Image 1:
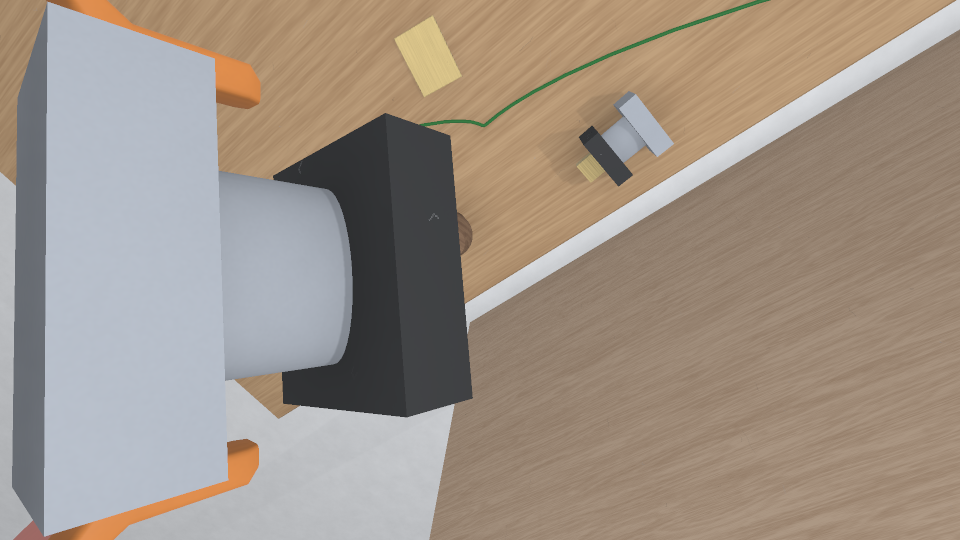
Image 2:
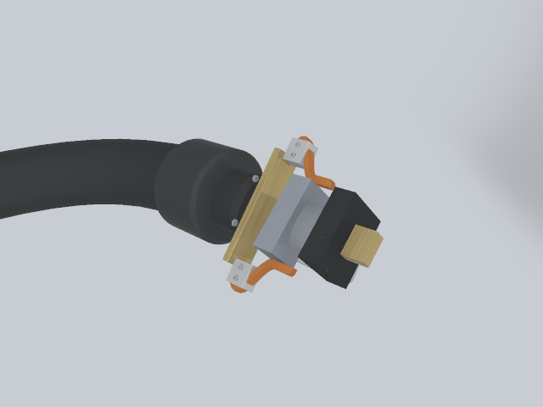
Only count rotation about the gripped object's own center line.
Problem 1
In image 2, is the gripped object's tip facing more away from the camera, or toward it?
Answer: Toward

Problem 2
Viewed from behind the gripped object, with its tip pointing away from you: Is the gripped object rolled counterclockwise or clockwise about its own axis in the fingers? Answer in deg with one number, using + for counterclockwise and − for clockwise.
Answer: 7.4
